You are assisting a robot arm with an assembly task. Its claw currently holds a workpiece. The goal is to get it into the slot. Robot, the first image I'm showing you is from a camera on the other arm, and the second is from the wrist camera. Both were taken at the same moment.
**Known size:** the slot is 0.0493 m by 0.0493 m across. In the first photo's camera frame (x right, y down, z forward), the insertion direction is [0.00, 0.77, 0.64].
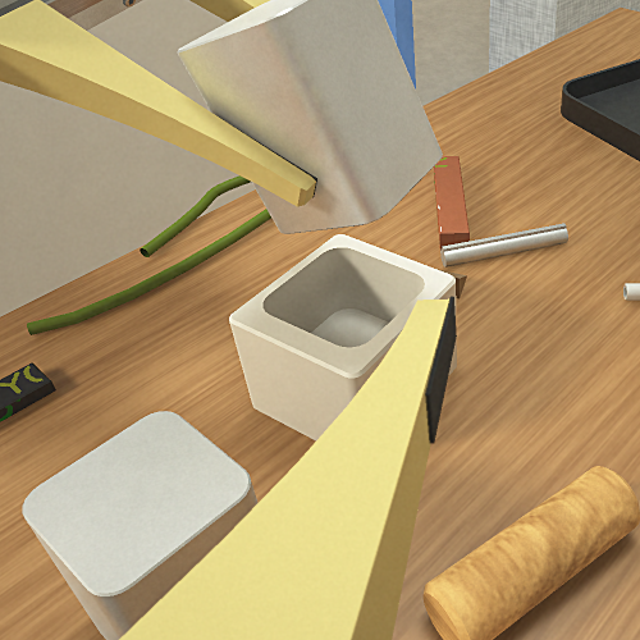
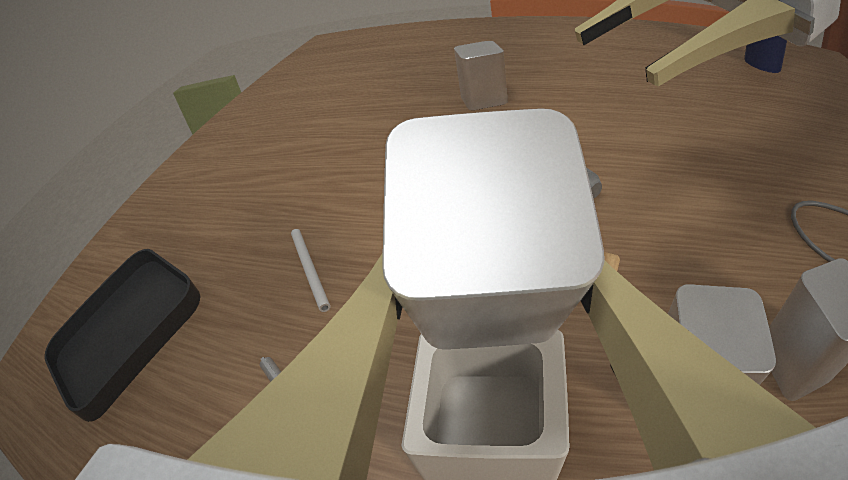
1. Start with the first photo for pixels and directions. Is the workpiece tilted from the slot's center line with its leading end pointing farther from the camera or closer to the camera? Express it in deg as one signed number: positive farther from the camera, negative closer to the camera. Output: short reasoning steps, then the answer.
If it were straight, the workpiece would be seen about 59° from end-on
It's seen about 72° from end-on
Its top leans 72 - 59 = 13° farther from the camera, so its leading end points closer to the camera
Answer: -13
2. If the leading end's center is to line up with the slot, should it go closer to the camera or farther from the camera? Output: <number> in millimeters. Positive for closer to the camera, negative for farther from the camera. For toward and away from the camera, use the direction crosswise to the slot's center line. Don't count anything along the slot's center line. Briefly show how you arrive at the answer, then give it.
The first photo: leading end at (362, 193), slot at (345, 293)
The second photo: leading end at (487, 281), slot at (485, 390)
Let g be the gap along the axis, d the offset away from the first photo's camera, and s the offset to the right in the first photo
s ≈ 10.4 mm
In the first photo it looks 32.1 mm out along the axis: 0.78 g + 0.62 d - 0.01 s = 32.1
In the second photo it looks 37.4 mm out along the axis: 0.44 g - 0.49 d + 0.75 s = 37.4
Solving: g = 52.1 mm, d = -13.6 mm
Answer: -13.6
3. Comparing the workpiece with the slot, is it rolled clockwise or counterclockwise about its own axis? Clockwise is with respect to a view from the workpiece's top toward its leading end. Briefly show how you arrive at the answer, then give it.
Across its leading end, its midline runs from (313, 200) to (416, 184)
Matched to the slot, that would run from (317, 197) to (412, 188)
So it's rolled about 5° counterclockwise
Answer: Counterclockwise
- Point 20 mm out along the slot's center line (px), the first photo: (339, 251)
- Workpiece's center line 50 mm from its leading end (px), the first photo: (290, 47)
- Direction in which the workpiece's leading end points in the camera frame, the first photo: [0.36, 0.80, 0.49]
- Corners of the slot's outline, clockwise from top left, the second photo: (434, 342), (542, 341), (544, 445), (419, 442)
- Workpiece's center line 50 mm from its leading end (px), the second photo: (488, 216)
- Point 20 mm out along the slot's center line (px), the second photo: (482, 368)
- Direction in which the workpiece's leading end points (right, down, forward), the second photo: [0.13, 0.40, 0.91]
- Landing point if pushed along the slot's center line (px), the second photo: (493, 357)
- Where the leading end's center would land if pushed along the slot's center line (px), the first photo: (375, 312)
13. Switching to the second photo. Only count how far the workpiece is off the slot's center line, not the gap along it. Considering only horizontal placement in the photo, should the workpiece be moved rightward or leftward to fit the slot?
It should be moved leftward.
